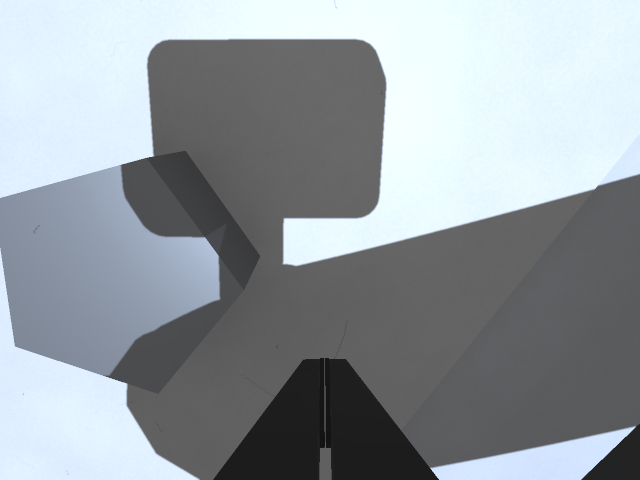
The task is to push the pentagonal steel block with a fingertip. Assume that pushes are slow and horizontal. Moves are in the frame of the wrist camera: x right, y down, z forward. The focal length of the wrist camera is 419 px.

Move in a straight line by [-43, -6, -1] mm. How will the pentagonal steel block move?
It slides, and turns clockwise by about 25° (seen from above).

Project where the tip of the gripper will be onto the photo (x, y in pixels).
[164, 345]

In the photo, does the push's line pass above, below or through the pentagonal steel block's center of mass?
Below it

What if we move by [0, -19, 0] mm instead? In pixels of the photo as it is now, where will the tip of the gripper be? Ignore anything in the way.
[324, 296]

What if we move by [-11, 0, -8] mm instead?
[280, 375]

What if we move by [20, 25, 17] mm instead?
[388, 429]
